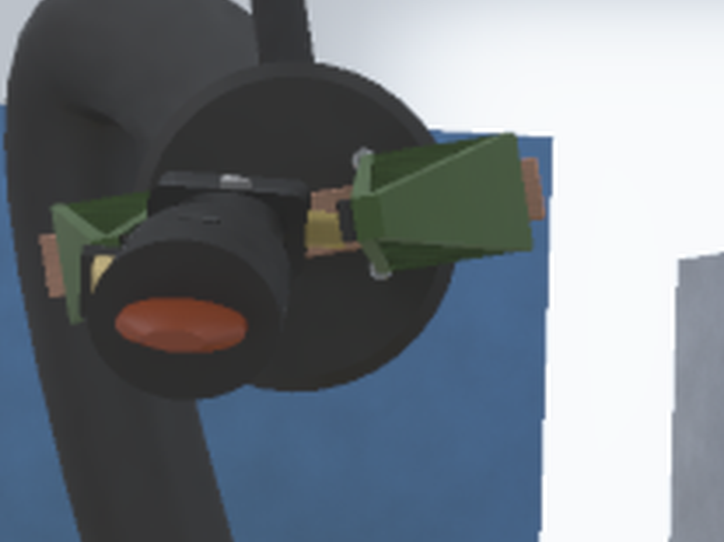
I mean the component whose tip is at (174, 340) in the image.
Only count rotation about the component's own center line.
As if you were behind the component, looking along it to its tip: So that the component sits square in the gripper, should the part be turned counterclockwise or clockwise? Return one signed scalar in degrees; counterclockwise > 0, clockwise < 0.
-13.3
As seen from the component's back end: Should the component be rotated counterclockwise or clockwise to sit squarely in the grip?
clockwise
